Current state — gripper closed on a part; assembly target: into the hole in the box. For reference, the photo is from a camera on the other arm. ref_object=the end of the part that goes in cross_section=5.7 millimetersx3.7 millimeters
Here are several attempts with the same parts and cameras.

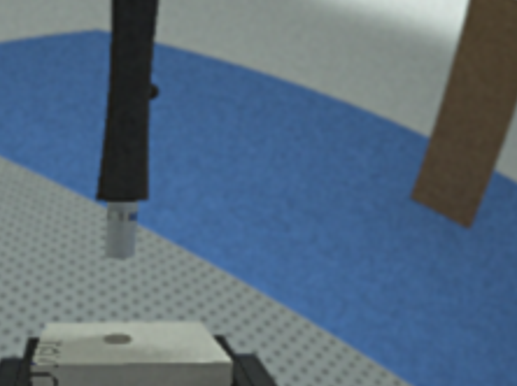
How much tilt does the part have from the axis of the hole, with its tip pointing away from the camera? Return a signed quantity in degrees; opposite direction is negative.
3

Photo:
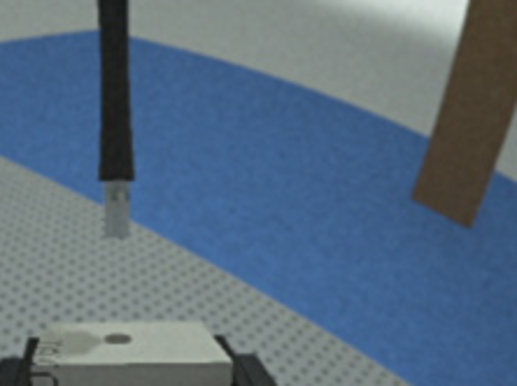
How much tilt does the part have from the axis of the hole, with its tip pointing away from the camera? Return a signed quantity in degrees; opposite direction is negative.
0
